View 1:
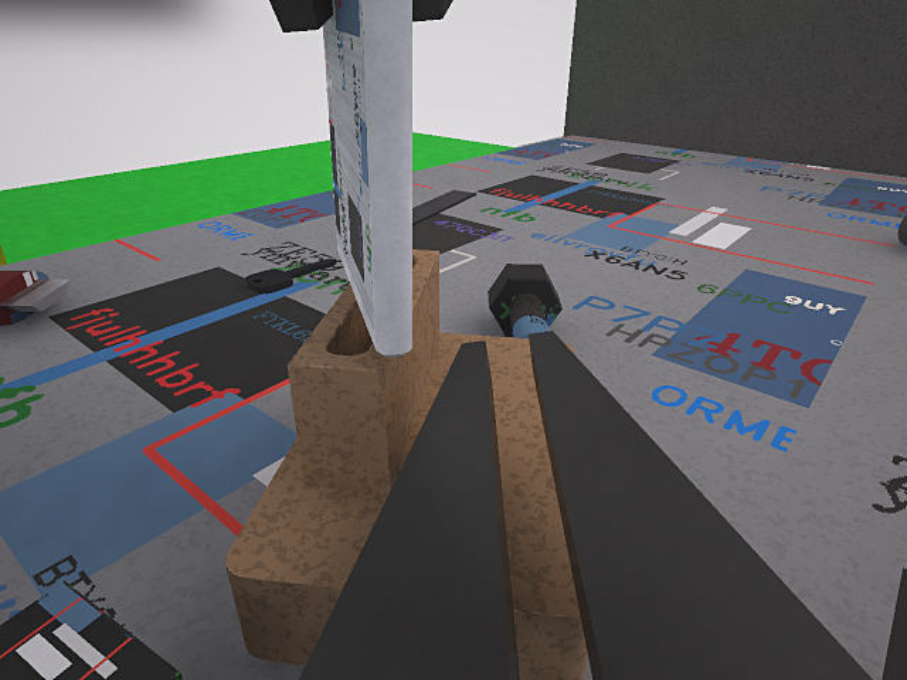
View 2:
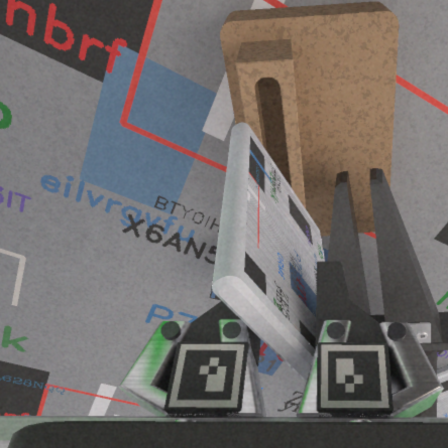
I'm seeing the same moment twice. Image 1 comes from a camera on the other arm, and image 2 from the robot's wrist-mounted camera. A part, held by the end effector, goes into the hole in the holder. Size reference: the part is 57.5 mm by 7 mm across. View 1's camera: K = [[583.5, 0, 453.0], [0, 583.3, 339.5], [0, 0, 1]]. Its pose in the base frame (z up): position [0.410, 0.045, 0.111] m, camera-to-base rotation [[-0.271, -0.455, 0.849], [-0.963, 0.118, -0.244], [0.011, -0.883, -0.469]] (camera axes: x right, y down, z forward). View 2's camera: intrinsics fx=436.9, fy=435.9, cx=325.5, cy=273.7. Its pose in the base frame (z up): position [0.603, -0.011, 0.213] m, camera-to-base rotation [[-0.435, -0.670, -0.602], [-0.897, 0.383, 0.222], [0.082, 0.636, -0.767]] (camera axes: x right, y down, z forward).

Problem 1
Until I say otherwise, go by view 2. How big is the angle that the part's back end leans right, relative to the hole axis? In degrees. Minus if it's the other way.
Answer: +2
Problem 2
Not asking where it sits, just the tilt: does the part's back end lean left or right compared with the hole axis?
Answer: Right
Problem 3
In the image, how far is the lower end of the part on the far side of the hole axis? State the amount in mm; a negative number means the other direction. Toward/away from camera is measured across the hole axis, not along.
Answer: +9
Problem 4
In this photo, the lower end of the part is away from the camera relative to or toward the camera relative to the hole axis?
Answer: Away
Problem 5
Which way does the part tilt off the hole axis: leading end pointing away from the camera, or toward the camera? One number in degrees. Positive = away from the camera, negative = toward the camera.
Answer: -1
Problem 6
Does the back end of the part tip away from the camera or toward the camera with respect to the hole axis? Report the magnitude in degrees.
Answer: 1° away
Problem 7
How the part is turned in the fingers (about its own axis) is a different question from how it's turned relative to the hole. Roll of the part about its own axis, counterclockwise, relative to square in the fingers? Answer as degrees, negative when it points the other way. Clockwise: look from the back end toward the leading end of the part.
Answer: +28
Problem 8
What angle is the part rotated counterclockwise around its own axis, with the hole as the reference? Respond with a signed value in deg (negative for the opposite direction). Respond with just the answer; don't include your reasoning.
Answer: +25
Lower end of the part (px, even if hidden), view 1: (369, 296)
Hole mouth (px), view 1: (379, 295)
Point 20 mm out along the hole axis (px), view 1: (374, 214)
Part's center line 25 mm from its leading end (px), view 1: (364, 186)
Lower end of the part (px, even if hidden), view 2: (279, 184)
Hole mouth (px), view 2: (276, 158)
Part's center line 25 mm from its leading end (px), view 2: (282, 220)
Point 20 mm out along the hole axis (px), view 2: (276, 183)
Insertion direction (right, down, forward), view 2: [-0.08, -0.64, 0.77]
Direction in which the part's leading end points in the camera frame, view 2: [-0.11, -0.65, 0.75]
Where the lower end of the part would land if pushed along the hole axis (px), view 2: (279, 180)
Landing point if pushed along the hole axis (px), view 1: (370, 311)
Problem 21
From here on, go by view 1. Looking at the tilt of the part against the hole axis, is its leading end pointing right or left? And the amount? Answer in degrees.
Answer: 1° left
